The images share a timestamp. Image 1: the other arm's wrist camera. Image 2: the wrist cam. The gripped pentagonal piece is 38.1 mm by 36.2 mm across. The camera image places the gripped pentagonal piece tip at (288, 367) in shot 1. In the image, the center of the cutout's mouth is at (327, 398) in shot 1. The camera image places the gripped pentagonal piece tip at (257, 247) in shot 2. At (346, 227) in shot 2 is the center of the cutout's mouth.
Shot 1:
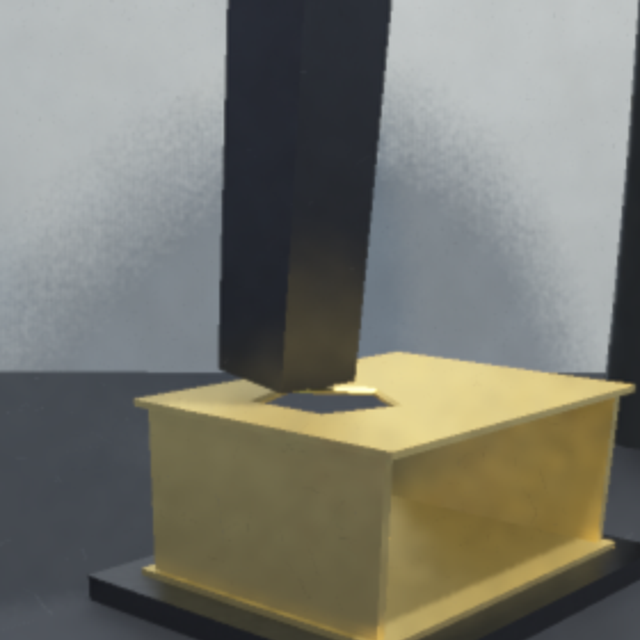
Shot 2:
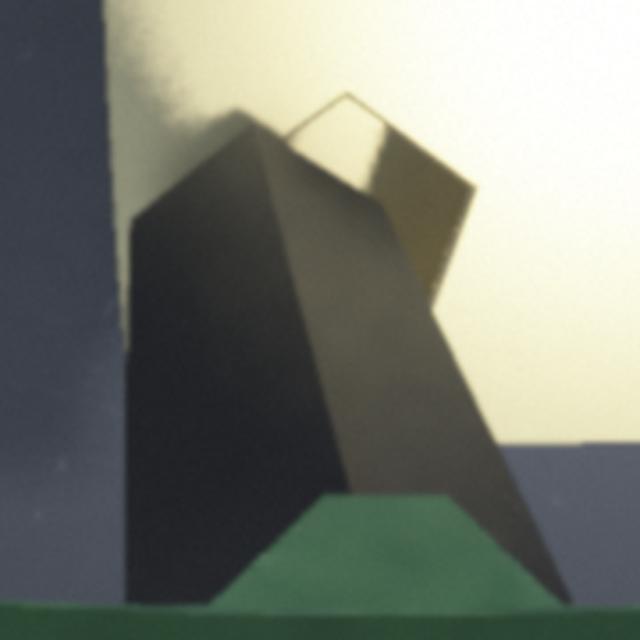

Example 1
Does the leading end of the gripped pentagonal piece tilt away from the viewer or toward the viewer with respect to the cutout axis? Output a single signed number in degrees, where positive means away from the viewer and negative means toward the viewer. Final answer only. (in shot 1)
11
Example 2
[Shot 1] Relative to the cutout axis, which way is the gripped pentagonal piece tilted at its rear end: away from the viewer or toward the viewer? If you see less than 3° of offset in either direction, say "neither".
Toward
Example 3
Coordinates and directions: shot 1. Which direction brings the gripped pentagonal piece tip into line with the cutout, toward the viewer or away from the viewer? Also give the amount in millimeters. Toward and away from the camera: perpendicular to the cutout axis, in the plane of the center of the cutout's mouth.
8 mm toward
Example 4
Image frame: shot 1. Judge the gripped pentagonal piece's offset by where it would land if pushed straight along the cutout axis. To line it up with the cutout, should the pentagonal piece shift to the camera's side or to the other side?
the camera's side
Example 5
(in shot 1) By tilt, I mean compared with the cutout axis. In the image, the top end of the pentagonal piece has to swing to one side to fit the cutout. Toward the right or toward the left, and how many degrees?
Toward the left, 3°
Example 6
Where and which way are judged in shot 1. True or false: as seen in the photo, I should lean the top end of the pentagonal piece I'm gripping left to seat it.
True
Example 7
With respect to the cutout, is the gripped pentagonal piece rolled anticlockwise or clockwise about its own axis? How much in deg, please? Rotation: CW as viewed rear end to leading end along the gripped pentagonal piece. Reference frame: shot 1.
1° anticlockwise
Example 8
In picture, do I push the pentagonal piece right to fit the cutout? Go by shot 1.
Yes
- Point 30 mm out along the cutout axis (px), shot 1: (330, 283)
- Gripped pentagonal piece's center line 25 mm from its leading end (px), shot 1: (294, 276)
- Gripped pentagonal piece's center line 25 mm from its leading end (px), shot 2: (274, 325)
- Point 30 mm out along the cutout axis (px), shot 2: (343, 294)
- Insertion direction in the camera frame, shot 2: [-0.02, -0.36, 0.93]
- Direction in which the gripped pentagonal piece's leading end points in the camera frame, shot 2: [-0.19, -0.46, 0.87]
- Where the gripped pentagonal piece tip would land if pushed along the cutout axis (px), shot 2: (261, 234)
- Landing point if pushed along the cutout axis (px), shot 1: (288, 392)
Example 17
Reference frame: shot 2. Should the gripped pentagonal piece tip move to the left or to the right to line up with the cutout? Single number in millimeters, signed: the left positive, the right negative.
-13
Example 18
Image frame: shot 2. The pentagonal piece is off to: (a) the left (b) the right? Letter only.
a
